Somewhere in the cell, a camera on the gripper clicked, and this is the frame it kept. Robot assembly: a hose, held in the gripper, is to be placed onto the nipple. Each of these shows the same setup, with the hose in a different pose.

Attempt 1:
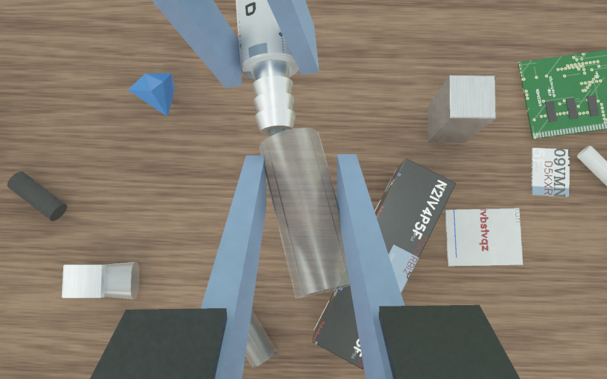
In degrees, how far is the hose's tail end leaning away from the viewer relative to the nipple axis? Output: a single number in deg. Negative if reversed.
-2

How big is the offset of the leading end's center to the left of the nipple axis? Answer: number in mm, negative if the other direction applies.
-3.5

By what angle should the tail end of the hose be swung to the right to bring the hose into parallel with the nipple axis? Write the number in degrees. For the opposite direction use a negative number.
-9
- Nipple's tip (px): (276, 131)

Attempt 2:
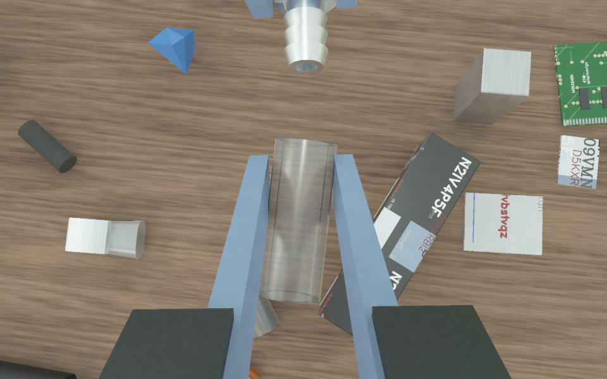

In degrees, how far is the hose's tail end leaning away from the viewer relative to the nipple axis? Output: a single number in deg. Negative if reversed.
11

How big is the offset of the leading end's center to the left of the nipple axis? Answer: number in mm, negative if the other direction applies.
0.3

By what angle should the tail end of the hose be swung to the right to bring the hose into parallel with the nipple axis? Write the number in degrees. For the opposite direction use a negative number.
7
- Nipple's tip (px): (306, 67)

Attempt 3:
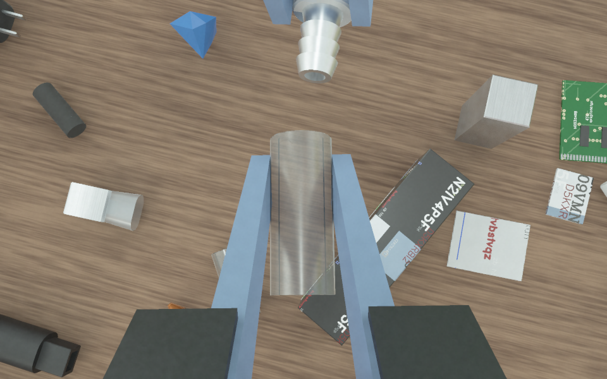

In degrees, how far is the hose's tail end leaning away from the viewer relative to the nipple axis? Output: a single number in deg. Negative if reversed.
-1

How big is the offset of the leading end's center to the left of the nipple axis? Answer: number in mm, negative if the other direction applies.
1.8

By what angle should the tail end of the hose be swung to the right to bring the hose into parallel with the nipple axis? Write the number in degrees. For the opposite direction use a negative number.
-8
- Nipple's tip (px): (314, 76)

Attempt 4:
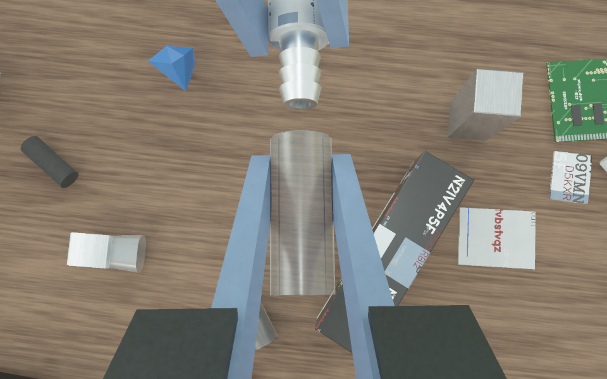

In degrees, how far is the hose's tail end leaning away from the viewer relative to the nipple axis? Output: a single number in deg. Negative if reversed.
0

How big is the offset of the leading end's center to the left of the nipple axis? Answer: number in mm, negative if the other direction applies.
0.0

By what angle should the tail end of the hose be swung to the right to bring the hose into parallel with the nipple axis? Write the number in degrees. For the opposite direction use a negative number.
0
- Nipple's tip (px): (300, 104)
